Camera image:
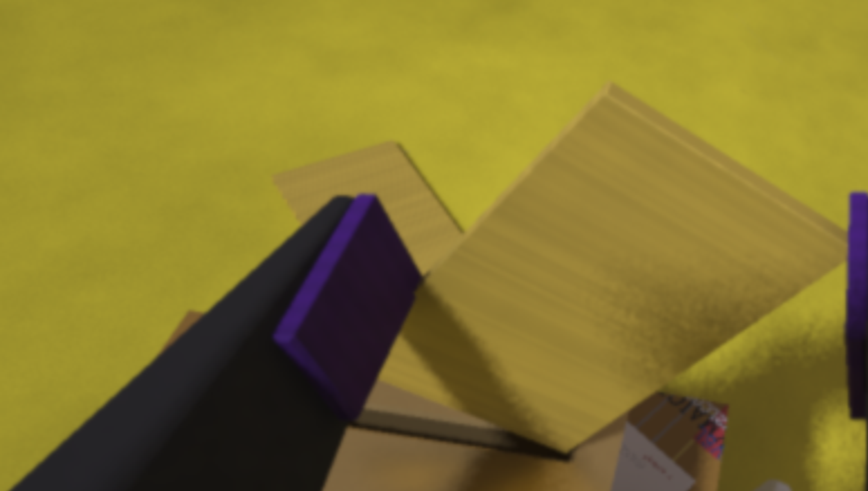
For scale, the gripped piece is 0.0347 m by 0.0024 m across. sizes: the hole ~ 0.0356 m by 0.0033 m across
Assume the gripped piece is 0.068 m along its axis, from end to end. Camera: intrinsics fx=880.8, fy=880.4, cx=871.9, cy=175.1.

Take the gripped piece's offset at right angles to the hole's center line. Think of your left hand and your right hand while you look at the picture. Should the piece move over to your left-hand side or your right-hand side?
It should move over to the left-hand side.
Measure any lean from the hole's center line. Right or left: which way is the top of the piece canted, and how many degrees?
Right, 24 degrees
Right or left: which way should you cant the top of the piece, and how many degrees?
Left, 24 degrees
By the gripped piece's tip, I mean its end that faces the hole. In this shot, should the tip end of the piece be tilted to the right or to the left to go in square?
It should be tilted to the right.
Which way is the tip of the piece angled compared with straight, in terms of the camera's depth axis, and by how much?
Away from the camera, 9°
